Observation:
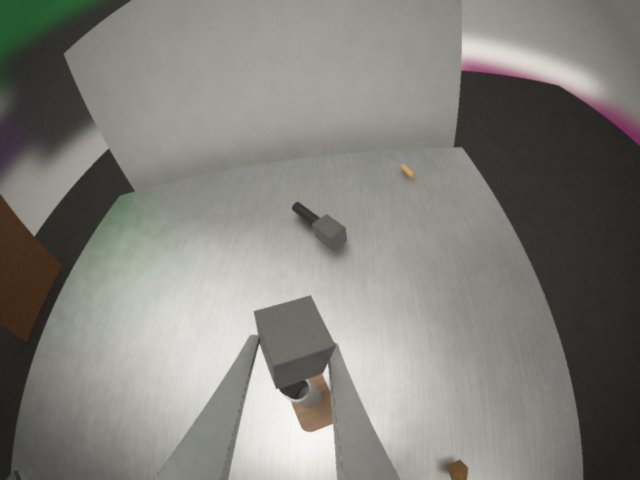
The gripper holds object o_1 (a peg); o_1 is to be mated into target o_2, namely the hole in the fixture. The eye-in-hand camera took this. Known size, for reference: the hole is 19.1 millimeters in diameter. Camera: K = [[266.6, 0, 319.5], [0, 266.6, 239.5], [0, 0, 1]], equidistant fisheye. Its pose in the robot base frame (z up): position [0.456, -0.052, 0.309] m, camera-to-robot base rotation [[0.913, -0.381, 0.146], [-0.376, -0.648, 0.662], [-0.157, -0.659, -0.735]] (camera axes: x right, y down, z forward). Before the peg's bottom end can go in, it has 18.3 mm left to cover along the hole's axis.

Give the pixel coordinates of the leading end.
[289, 386]
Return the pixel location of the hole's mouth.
[296, 387]
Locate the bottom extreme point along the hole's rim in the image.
[295, 399]
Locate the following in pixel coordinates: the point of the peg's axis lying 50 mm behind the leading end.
[290, 365]
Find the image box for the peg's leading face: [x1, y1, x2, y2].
[278, 375, 300, 396]
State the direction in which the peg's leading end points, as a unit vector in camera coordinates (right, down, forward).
[-0.12, 0.71, 0.70]
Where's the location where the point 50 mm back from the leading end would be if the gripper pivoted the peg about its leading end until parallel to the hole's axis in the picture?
[266, 369]
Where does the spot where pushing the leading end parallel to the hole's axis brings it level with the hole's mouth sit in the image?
[295, 390]
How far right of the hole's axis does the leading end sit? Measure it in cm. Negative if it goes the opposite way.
-0.08
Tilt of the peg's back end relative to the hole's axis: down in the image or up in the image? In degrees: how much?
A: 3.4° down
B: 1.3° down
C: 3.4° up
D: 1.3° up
C
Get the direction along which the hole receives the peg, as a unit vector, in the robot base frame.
[0.00, 0.00, -1.00]
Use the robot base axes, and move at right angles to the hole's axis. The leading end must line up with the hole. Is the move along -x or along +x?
+x
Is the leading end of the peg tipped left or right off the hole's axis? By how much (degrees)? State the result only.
Left, 15.8°
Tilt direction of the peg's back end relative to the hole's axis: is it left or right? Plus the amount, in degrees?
Right, 15.8°
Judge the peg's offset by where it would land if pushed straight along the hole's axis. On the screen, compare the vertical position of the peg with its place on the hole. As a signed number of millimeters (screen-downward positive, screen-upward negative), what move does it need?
-2.0 mm
